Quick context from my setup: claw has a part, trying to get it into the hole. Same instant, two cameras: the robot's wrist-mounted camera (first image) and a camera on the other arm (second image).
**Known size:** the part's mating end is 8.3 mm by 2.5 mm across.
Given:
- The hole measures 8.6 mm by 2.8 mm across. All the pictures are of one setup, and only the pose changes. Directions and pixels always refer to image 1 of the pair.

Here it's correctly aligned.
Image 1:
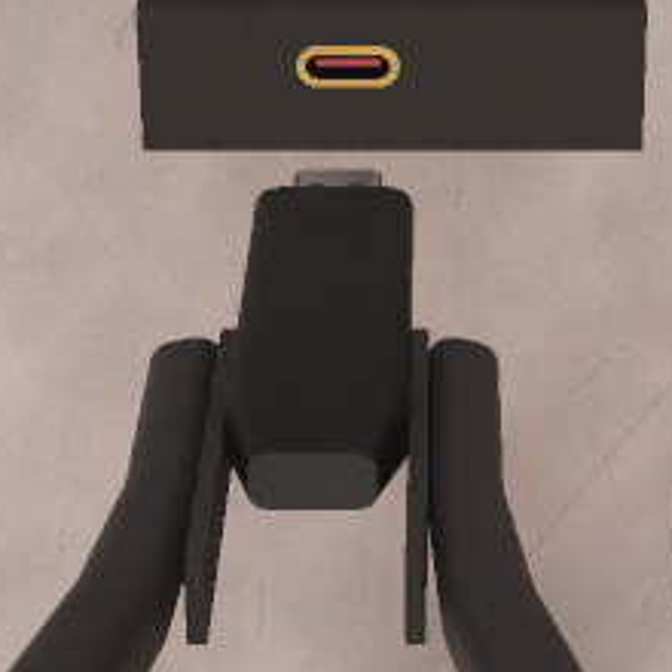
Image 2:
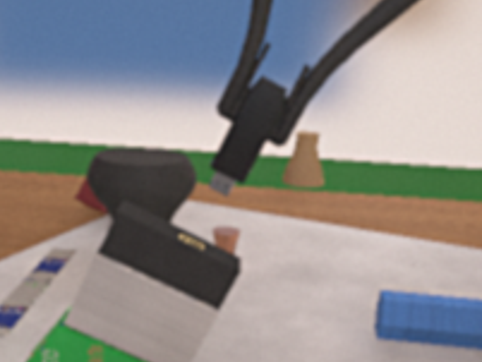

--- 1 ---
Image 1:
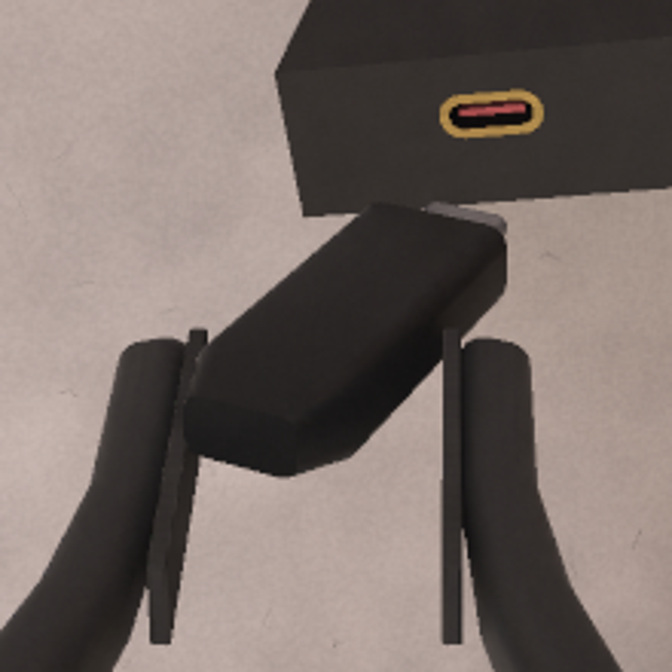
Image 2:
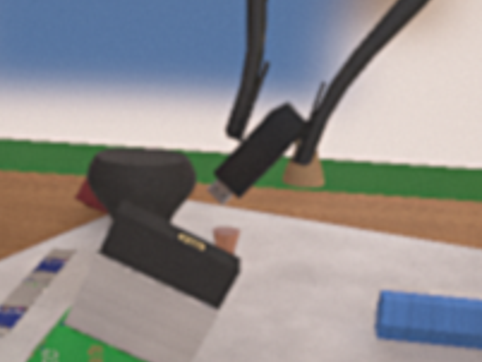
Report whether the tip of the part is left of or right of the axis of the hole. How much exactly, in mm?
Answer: 0.4 mm right
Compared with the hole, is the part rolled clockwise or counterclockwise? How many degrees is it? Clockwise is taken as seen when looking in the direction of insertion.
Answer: 10 deg clockwise
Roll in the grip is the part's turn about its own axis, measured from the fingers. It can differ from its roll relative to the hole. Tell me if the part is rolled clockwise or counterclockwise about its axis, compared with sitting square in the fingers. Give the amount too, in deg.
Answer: 2 deg clockwise
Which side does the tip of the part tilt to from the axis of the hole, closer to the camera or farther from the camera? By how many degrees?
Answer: 1 deg farther
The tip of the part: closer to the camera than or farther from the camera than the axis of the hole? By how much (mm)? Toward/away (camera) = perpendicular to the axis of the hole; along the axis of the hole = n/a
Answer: 1.2 mm farther
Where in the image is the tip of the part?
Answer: [467, 219]
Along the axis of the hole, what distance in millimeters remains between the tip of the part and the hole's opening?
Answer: 19.1 mm

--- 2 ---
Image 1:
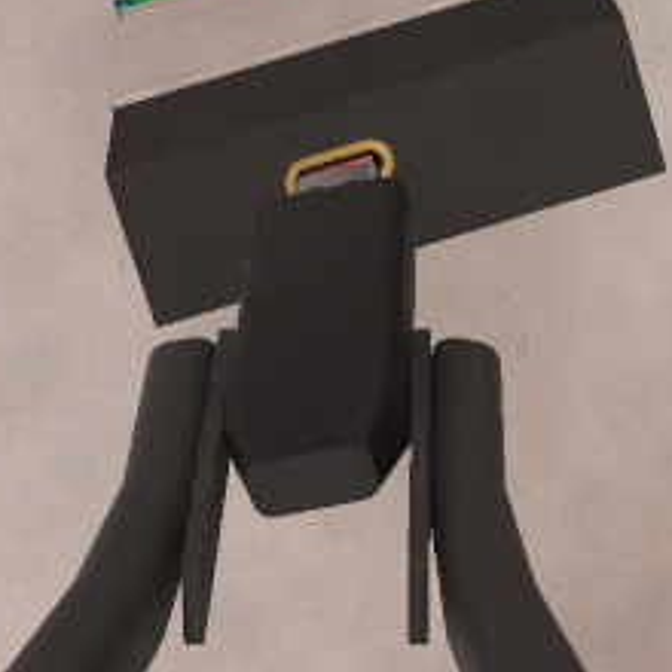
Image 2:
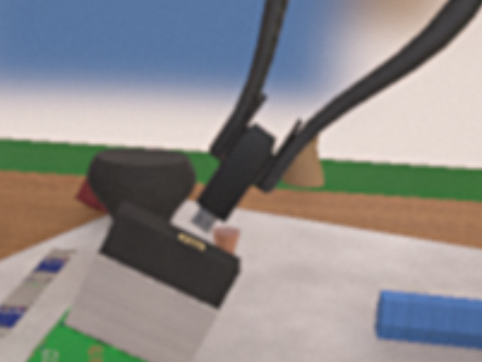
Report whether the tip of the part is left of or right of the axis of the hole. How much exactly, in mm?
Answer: 0.2 mm left
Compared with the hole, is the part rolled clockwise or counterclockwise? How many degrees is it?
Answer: 2 deg clockwise
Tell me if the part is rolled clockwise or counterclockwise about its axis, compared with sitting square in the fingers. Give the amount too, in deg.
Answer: 13 deg counterclockwise
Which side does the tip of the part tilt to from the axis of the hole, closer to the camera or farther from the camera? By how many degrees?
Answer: 9 deg closer
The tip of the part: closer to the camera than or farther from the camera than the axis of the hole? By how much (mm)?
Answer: 2.0 mm closer
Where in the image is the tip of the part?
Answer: [338, 179]
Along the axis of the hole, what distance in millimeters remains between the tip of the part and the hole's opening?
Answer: 6.8 mm
